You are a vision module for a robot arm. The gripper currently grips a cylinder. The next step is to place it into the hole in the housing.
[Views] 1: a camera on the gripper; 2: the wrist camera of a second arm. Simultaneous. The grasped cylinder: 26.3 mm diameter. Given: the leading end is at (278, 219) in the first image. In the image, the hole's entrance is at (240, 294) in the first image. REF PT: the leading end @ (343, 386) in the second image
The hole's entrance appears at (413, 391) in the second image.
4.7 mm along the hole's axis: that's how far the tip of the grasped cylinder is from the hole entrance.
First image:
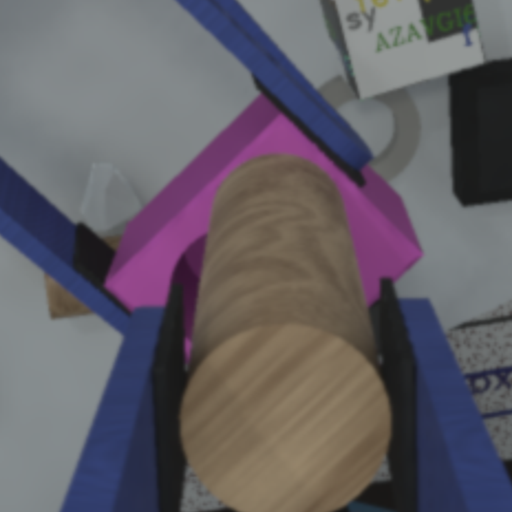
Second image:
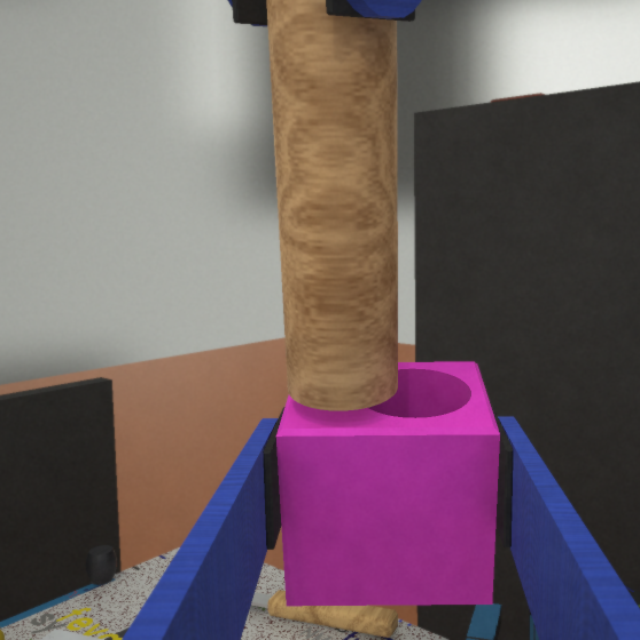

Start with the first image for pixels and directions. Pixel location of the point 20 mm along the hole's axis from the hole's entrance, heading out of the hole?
(239, 328)
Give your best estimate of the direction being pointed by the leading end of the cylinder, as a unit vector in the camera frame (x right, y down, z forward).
[0.01, -0.19, 0.98]
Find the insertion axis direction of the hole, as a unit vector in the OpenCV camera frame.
[0.01, -0.19, 0.98]
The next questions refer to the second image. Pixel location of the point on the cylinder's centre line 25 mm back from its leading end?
(340, 286)
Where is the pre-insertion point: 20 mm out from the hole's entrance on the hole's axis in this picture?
(413, 316)
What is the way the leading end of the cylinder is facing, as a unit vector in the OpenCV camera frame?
[0.01, 0.95, 0.30]
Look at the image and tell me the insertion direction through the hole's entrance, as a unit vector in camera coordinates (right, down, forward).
[0.01, 0.95, 0.30]
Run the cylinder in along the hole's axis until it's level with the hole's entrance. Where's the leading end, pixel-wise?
(343, 403)
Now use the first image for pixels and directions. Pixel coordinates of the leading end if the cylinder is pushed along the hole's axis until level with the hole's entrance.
(277, 212)
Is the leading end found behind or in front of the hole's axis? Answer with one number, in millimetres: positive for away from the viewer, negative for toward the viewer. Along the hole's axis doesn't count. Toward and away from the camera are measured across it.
-17.0
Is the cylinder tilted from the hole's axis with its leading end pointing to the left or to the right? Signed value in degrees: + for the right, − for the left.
0.0
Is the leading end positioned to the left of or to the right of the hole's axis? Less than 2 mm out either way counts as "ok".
right
